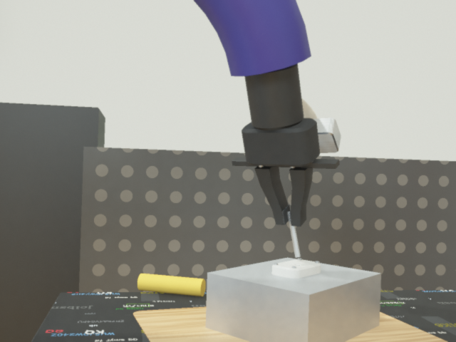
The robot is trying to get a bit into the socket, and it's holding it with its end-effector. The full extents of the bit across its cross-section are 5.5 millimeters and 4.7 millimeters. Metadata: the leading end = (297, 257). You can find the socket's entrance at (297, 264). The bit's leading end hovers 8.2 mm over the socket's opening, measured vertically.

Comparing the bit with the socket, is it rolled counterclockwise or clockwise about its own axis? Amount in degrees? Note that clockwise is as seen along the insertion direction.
Unclear from this view: probably between 50° clockwise and 37° counterclockwise. A closer look or another angle would help.
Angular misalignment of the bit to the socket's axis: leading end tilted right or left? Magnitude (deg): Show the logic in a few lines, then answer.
Leading end at (297, 257)
30 mm back along its center line: (292, 228)
If it were straight, that would be at (298, 228)
The difference has a component of 6.2 px left
At about 0.96 px/mm, that's 6.2 / 0.96 = 6.5 mm
Its upper end leans asin(6.5 / 30) = 13° that way, so its leading end points right
Answer: 13° right
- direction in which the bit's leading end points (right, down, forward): [0.16, 0.98, -0.15]
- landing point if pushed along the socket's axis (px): (297, 264)
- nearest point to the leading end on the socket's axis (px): (298, 257)
